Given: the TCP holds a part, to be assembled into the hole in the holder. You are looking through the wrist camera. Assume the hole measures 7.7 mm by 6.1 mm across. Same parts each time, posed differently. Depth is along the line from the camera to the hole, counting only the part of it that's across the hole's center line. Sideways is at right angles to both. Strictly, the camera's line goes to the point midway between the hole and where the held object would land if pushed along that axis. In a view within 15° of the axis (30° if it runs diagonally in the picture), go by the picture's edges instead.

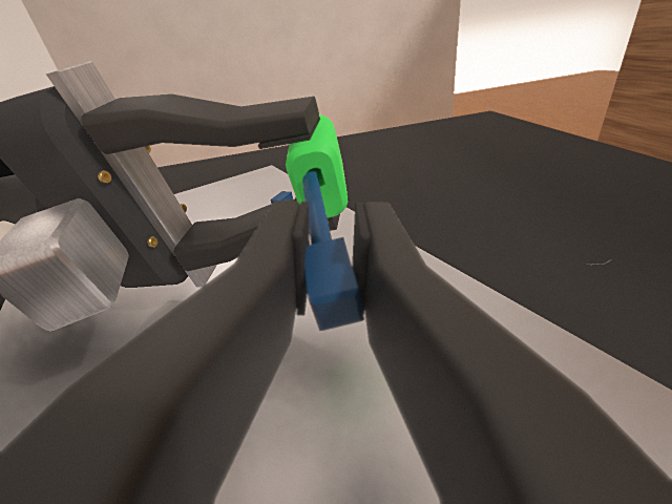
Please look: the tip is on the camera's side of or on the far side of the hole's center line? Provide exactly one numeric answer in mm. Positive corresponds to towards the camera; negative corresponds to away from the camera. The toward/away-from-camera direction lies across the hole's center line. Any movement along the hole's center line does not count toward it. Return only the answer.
-0.5
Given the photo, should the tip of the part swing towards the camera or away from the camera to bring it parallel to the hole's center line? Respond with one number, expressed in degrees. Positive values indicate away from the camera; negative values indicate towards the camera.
-1
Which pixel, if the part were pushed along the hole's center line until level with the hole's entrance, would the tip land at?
(312, 179)
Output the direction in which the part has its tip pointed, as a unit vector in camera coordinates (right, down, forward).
[-0.14, -0.60, 0.79]

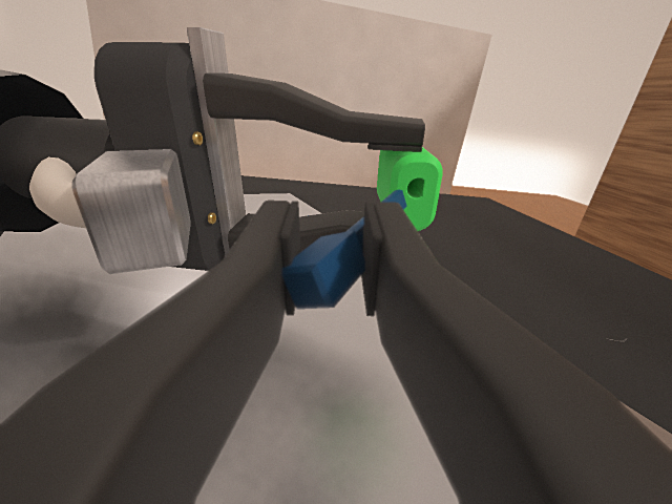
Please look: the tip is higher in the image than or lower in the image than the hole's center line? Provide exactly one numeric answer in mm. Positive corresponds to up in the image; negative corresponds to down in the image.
-2.0
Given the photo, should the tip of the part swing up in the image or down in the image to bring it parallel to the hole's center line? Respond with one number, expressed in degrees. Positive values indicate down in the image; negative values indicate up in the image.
0
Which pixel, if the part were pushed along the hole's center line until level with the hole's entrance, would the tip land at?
(396, 193)
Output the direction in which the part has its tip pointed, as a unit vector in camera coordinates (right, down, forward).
[0.47, -0.42, 0.78]

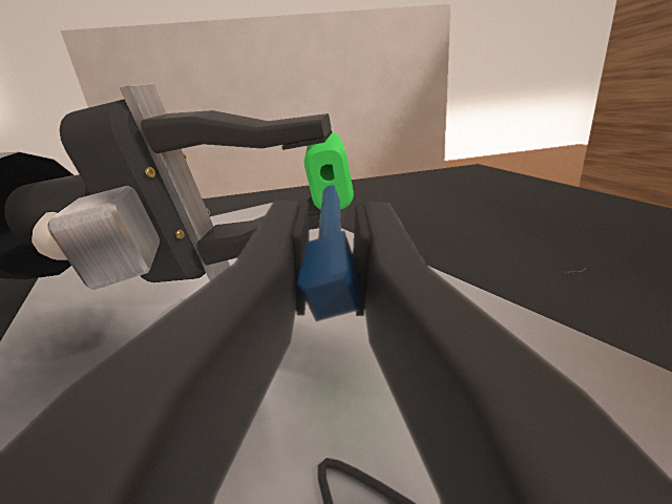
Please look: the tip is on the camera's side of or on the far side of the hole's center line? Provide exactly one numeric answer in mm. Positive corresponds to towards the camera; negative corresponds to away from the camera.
-0.9
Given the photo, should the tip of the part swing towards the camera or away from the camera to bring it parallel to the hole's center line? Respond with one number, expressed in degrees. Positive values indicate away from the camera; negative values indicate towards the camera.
0
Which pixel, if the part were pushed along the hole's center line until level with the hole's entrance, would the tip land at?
(330, 174)
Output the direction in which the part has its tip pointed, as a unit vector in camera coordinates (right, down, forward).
[-0.01, -0.49, 0.87]

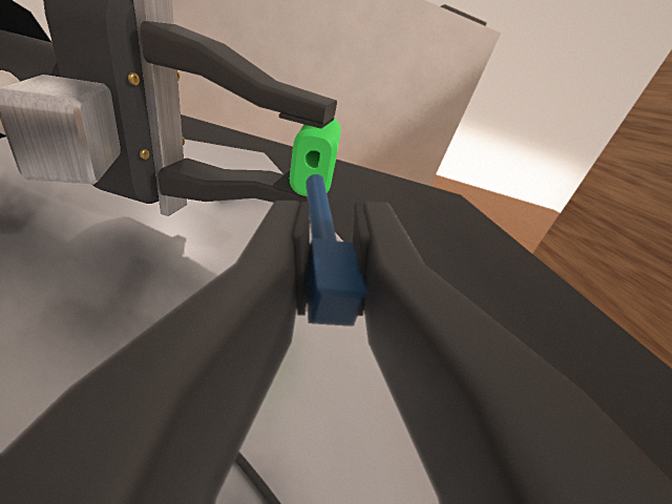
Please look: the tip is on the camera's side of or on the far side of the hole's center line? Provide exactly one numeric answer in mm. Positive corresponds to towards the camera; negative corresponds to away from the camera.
1.6
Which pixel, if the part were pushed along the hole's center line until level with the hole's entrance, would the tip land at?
(323, 159)
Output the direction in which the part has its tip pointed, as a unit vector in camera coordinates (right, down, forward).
[-0.12, -0.58, 0.81]

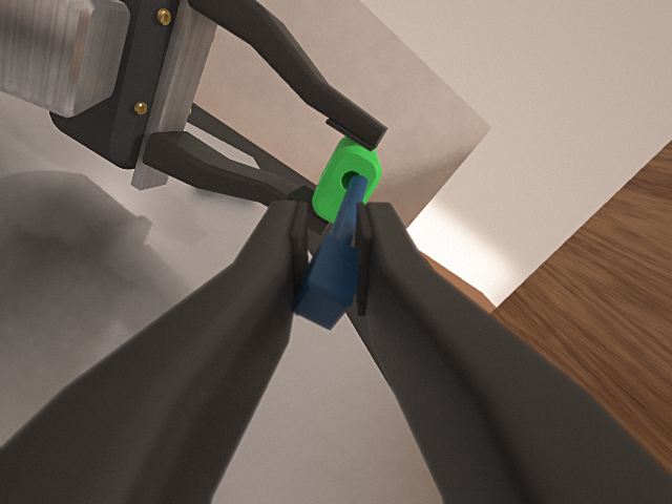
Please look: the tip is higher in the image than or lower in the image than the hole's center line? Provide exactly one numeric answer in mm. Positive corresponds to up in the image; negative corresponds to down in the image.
0.0
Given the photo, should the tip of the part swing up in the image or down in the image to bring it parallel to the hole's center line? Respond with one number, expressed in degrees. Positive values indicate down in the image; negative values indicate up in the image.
9
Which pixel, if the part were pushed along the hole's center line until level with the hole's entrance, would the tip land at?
(359, 182)
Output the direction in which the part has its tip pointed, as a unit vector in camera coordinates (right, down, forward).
[0.19, -0.57, 0.80]

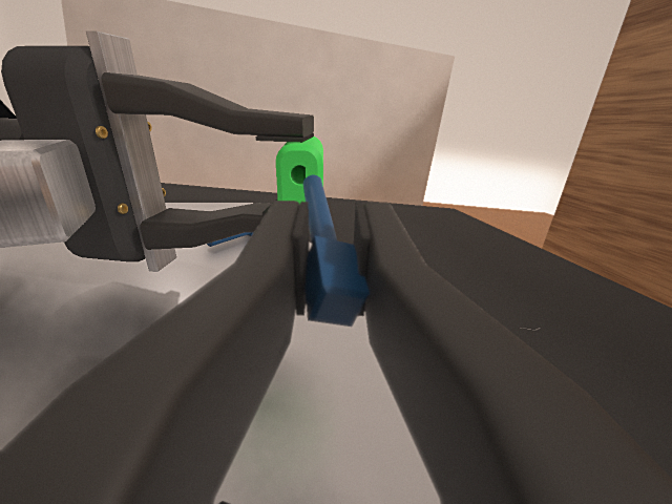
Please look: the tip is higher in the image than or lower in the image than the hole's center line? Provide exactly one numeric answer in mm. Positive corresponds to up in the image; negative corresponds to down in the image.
0.1
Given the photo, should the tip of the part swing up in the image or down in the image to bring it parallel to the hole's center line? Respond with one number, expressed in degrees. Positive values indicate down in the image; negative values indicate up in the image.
10
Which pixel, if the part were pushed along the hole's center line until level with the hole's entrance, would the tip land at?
(314, 174)
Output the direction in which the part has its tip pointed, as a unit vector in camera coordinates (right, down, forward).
[-0.14, -0.57, 0.81]

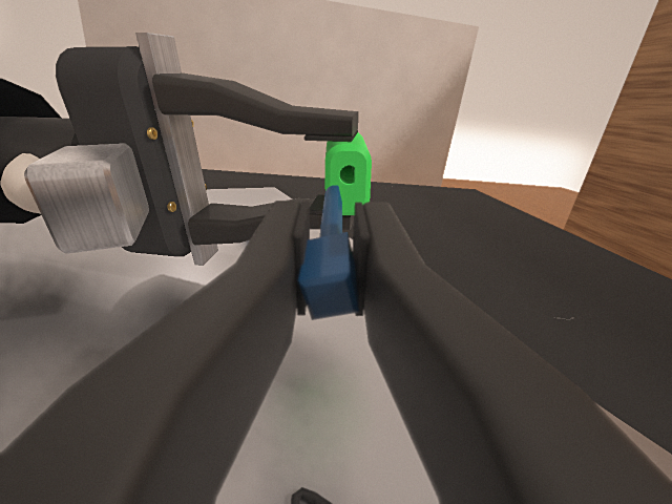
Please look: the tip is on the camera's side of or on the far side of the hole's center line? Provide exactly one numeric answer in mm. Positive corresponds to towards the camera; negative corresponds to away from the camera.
-2.0
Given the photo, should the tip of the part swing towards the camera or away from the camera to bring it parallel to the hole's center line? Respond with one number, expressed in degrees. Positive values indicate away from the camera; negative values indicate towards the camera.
-1
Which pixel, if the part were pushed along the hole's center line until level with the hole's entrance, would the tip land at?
(334, 180)
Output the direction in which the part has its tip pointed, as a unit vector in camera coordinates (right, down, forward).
[0.01, -0.48, 0.87]

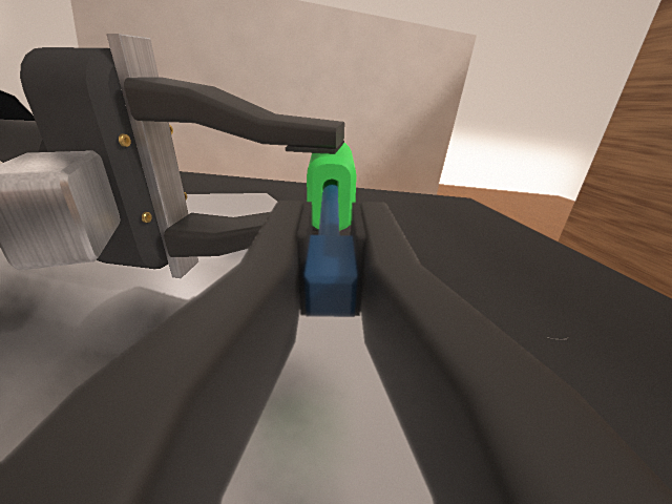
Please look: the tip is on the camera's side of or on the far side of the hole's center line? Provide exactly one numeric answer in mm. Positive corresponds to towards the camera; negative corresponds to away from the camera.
0.0
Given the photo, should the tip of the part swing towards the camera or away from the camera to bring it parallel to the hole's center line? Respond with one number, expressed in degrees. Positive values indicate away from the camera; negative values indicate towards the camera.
0
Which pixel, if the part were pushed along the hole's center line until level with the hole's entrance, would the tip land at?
(332, 189)
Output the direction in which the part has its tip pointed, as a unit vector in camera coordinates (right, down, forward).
[-0.01, -0.49, 0.87]
